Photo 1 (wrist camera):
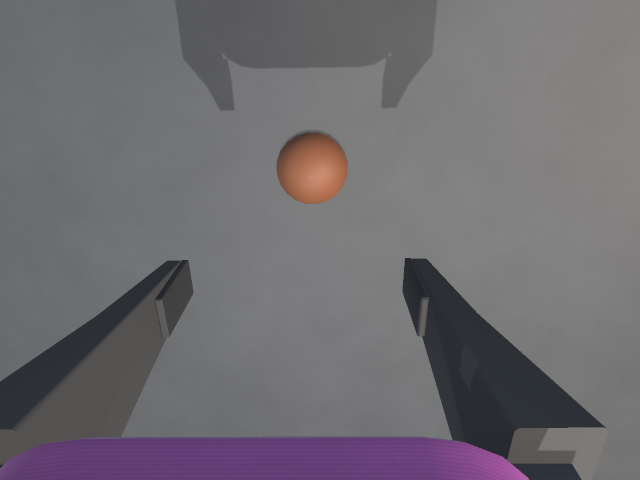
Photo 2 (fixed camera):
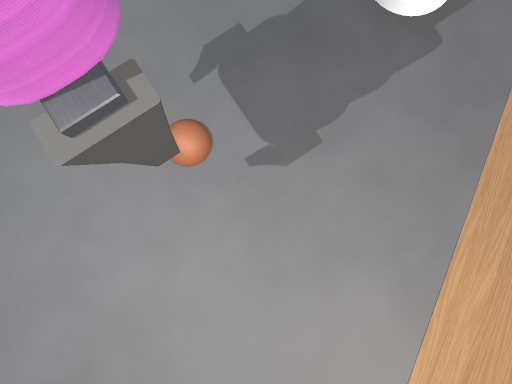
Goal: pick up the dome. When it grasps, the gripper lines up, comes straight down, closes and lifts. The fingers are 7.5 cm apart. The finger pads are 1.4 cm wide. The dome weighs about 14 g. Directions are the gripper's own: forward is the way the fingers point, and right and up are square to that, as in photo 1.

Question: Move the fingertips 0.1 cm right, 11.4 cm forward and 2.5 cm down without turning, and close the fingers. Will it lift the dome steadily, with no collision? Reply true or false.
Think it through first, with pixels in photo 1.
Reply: Open fingertips: (251, 223) and (369, 222)
Their height above the table: 1.1 cm
Way in: clear.
Between the pads: nothing. They close 0.6 cm to the side of it.
Answer: false

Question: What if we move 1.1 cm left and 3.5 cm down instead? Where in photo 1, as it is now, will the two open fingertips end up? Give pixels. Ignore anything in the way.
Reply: (176, 354) and (369, 353)

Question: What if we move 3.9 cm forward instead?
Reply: (217, 233) and (387, 231)
